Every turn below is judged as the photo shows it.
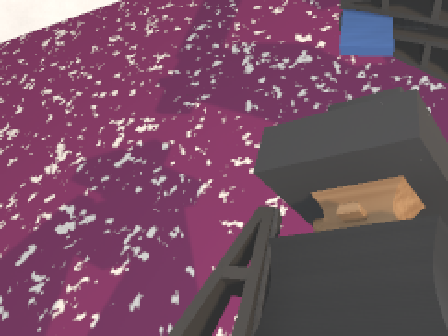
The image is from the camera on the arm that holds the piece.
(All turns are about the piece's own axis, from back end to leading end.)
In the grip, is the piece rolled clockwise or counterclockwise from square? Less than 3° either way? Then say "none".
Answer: Counterclockwise
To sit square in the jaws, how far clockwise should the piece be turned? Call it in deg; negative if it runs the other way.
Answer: +25
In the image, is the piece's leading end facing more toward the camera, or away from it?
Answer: Away
